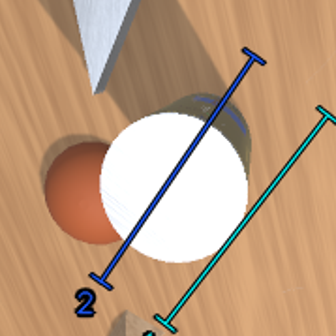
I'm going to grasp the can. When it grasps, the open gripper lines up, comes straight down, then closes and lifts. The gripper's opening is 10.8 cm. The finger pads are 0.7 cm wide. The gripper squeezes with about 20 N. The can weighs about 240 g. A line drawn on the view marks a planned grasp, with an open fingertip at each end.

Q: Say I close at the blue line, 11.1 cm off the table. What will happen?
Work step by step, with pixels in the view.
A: Open fingertips: (101, 281) and (254, 56)
Way in: clear.
The fingers overlap it by 2.3 cm from their tips.
Width at the pads: 5.2 cm
Once gripped, the pads press on it head-on.
Weight: about 240 g
Center of mass: (192, 162), 0.4 cm horizontally from the middle of where it's gripped
The pads can hold that.
Answer: It's held firmly, and lifts cleanly.
